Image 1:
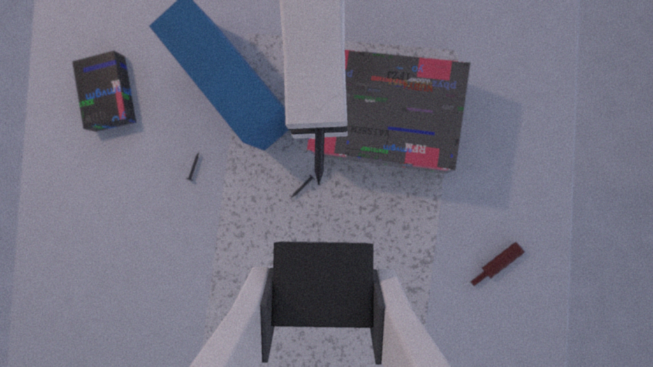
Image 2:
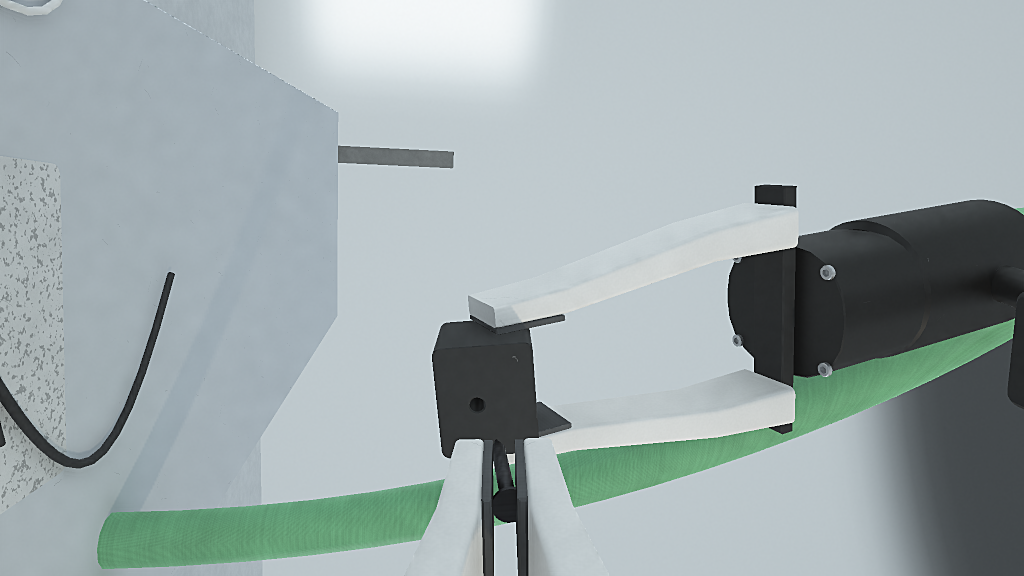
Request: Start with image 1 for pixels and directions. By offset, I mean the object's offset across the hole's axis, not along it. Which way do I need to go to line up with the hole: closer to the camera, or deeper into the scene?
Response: Deeper into the scene.
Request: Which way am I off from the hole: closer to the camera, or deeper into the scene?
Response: Closer to the camera.
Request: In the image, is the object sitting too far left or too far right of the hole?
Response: Left
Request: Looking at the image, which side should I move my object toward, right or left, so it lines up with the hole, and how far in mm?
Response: Right, 1 mm
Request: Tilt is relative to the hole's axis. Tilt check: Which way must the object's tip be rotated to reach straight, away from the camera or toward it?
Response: The tip must be rotated 6° toward the camera.
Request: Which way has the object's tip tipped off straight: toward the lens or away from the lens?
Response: Away from the lens, by 6°.
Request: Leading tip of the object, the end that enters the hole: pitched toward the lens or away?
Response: Away
